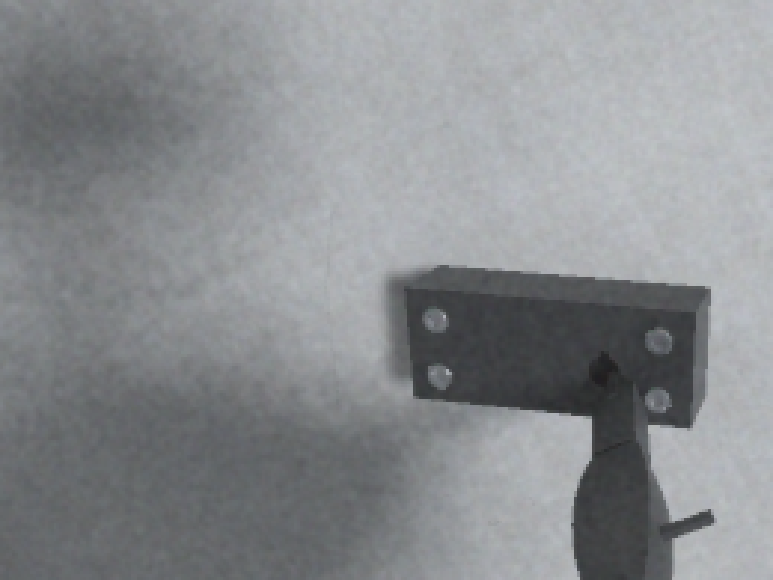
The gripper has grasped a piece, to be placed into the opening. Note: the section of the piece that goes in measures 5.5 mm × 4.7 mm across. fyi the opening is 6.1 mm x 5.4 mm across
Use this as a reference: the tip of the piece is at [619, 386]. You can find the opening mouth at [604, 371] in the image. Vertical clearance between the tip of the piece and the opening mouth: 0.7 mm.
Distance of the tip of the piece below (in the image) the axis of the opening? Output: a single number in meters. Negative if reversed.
+0.002
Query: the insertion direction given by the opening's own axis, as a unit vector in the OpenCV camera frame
[0.26, -0.39, 0.88]
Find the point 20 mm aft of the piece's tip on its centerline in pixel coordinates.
[620, 446]
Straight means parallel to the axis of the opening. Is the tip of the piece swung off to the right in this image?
No.
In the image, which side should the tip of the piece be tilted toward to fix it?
Right
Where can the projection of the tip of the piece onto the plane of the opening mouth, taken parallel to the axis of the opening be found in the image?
[620, 385]
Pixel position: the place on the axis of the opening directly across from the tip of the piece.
[602, 373]
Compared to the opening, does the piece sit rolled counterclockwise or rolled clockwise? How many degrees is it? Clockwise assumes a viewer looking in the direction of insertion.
24° counterclockwise
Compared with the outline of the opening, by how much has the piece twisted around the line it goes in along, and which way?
Anticlockwise, 24°.
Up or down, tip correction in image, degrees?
Down 2°
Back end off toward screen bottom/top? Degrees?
Toward screen bottom, 2°
